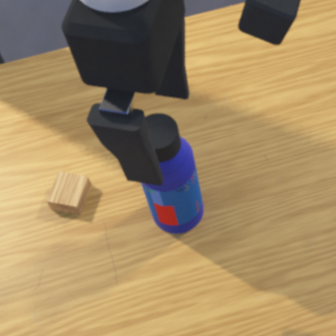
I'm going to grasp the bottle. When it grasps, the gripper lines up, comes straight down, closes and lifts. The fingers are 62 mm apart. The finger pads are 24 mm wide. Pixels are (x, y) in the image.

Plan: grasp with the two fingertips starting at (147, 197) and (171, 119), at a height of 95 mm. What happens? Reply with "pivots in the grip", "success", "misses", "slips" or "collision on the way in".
success
